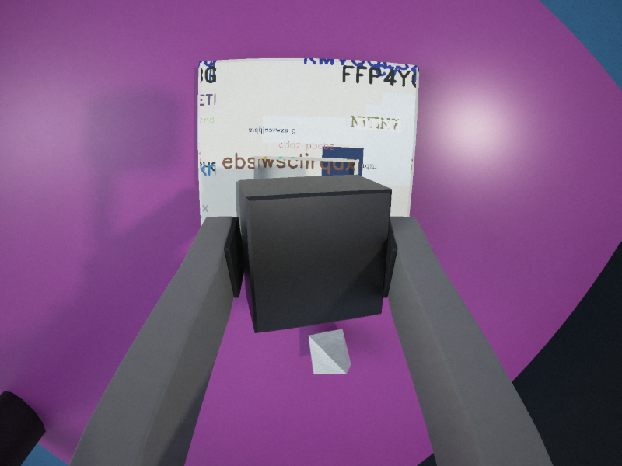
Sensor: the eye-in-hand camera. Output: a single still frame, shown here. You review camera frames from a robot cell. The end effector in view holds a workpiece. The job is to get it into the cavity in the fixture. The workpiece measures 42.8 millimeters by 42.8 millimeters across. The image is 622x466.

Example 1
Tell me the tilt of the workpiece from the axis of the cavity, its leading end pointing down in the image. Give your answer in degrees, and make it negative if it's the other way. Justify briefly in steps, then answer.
Leading end at (300,234)
20 mm back along its center line: (315,254)
If it were straight, that would be at (295,253)
The difference has a component of 1.4 px down in the image
At about 2.98 px/mm, that's 1.4 / 2.98 = 0.5 mm
Its tail end leans asin(0.5 / 20) = 1° that way, so its leading end points up in the image
Answer: -1

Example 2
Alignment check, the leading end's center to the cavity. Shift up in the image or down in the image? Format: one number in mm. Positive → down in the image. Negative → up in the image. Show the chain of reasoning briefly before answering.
Leading end at (300,234), cavity at (304,208)
Gap along the axis ≈ 40.4 mm
Pushed straight in, it lands at (306,208)
Its miss has a component of 0.2 px up in the image
Scale that way ≈ 2.04 px/mm
Offset = 0.2 / 2.04 = 0.1 mm
Answer: 0.1

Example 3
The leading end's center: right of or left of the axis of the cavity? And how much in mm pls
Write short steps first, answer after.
Leading end at (300,234), cavity at (304,208)
Gap along the axis ≈ 40.4 mm
Pushed straight in, it lands at (306,208)
Its miss has a component of 1.4 px right
Scale that way ≈ 2.1 px/mm
Offset = 1.4 / 2.1 = 0.7 mm
Answer: 0.7 mm right

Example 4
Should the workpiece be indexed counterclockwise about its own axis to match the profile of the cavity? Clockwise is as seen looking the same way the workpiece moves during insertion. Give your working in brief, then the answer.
Across its leading end, its midline runs from (244,239) to (352,229)
Matched to the cavity, that would run from (244,237) to (352,231)
So it's rolled about 2° counterclockwise
Answer: no
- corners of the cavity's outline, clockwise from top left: (257,159), (355,162), (349,255), (258,251)
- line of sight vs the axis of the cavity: 14°
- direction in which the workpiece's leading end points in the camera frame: [-0.27, -0.31, 0.91]
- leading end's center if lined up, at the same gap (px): (298,234)
